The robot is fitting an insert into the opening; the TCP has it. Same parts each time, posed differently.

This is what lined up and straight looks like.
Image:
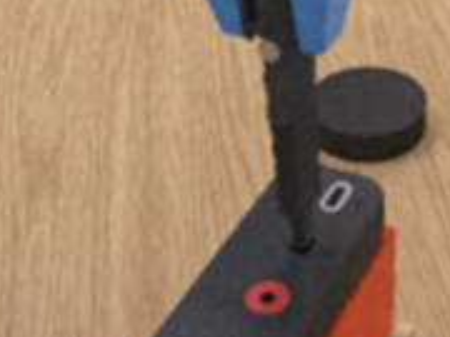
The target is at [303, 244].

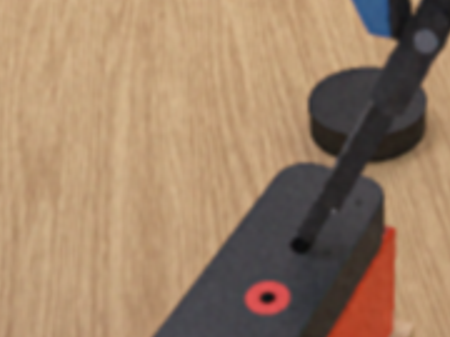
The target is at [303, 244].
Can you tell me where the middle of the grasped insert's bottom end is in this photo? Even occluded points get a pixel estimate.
[308, 235]

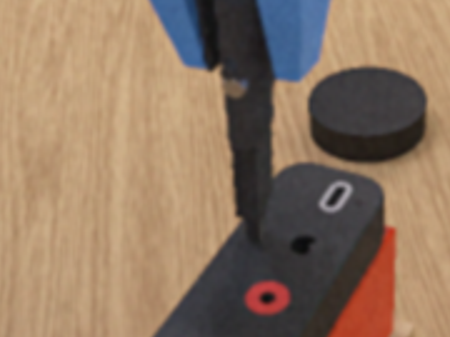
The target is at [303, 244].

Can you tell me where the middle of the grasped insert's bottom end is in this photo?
[256, 232]
